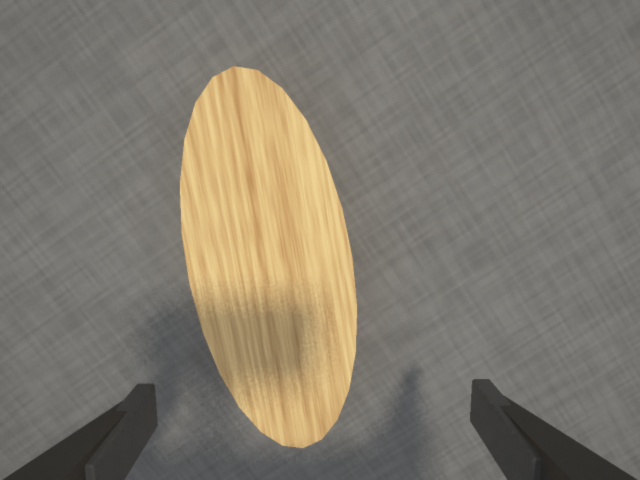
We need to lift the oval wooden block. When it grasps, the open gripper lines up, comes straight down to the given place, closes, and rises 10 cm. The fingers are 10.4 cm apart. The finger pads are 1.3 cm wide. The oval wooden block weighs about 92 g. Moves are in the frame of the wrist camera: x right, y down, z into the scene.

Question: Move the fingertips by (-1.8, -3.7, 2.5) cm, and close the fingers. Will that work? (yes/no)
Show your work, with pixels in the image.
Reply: Open fingertips: (136, 285) and (401, 282)
Their height above the table: 2.5 cm
Way in: clear.
Between the pads: nothing. They close 0.6 cm short of it.
Answer: no

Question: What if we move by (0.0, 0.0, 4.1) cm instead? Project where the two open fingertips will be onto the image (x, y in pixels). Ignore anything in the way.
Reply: (194, 367) and (436, 364)

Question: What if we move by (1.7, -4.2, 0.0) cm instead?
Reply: (207, 277) and (520, 274)

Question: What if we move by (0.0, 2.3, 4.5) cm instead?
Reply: (196, 418) and (433, 414)

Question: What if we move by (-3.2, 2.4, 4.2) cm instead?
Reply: (120, 422) and (362, 418)

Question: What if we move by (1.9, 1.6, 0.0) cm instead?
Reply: (213, 452) and (526, 447)

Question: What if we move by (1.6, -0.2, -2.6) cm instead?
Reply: (178, 433) and (560, 427)
